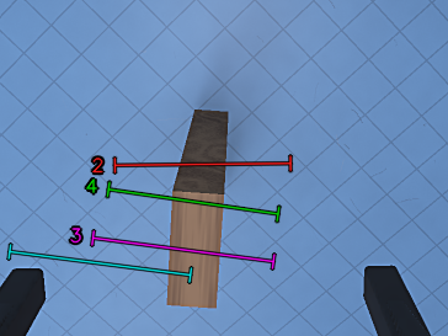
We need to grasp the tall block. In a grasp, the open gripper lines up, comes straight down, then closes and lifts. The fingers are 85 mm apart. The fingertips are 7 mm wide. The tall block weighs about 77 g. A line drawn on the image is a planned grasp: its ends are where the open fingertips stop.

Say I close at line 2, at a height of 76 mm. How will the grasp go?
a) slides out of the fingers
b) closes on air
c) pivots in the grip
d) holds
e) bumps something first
d
